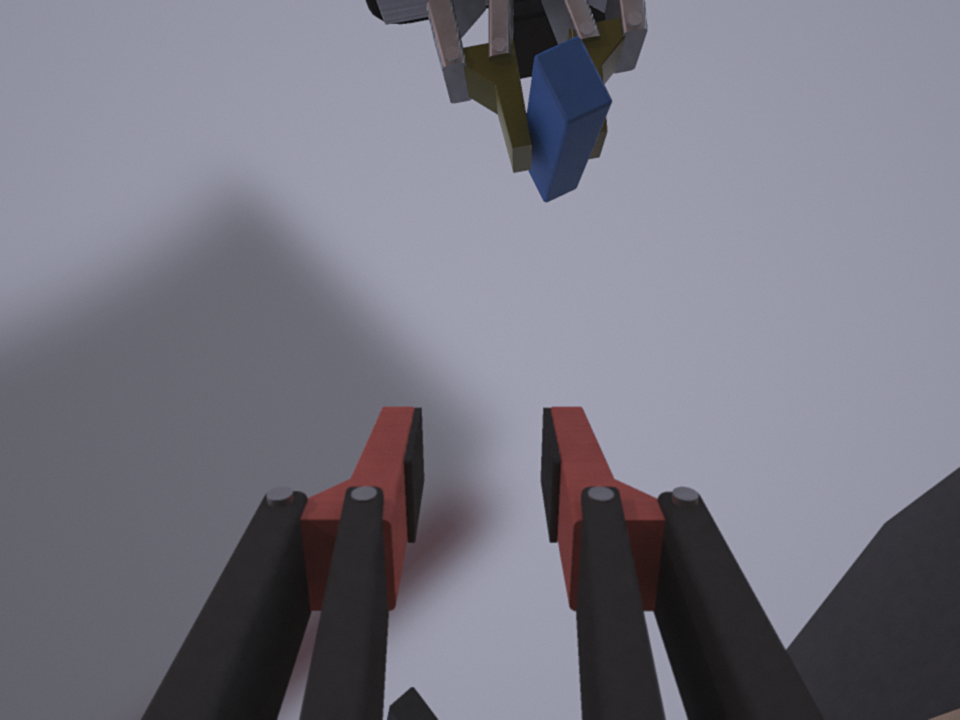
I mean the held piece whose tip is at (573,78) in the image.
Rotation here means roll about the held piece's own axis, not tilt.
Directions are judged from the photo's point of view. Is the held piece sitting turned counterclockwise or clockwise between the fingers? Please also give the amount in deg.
Counterclockwise, 16°
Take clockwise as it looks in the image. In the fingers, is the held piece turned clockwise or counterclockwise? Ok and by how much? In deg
Counterclockwise, 16°
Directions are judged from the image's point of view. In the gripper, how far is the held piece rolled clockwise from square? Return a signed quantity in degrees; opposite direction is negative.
-16
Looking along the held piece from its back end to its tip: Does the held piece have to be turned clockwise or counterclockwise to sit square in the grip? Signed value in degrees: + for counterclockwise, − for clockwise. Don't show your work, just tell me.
16
